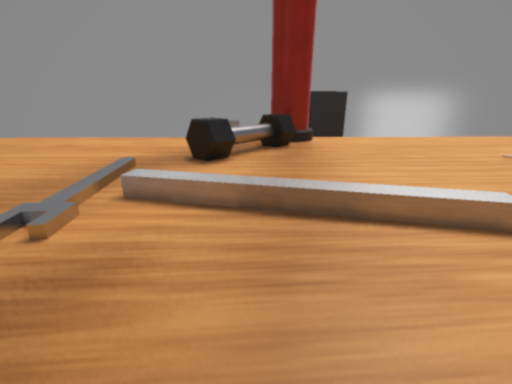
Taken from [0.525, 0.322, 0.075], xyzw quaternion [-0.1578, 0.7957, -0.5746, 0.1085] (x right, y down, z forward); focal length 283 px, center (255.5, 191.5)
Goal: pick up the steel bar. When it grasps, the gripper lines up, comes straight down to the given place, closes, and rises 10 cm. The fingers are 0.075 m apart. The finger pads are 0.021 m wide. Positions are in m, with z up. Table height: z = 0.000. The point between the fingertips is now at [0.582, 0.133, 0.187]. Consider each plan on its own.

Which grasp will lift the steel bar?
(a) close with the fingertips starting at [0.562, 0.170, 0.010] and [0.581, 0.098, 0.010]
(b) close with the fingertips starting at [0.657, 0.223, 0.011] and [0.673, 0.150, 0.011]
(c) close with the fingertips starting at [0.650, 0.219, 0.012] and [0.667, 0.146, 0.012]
(a)

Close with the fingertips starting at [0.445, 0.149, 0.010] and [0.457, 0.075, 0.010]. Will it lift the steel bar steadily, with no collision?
No.
